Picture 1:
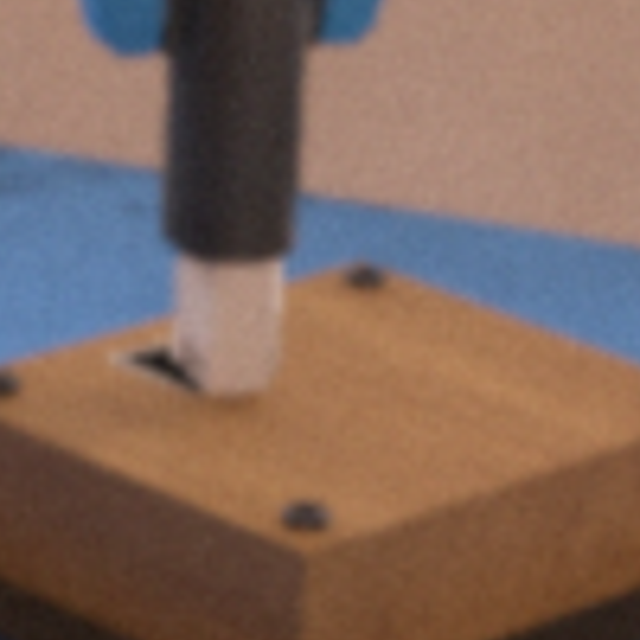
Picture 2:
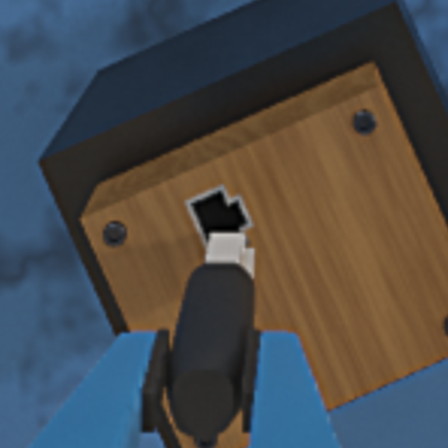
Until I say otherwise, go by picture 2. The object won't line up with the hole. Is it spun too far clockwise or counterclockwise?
It's spun 24° too far clockwise.
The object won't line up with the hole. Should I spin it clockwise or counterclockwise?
Spin it 24° counterclockwise.
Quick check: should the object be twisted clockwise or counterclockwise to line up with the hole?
counterclockwise
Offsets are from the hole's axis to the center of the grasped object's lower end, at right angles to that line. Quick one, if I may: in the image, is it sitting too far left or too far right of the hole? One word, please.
right
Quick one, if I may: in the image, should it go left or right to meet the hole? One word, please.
left
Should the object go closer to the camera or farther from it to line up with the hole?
Closer
